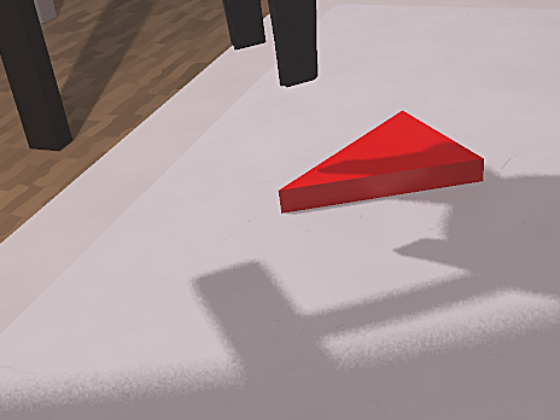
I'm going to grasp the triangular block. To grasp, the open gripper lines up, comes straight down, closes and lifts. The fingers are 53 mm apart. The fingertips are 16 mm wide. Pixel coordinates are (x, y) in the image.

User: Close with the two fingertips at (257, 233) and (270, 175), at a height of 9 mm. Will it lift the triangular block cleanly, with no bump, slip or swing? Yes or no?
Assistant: No
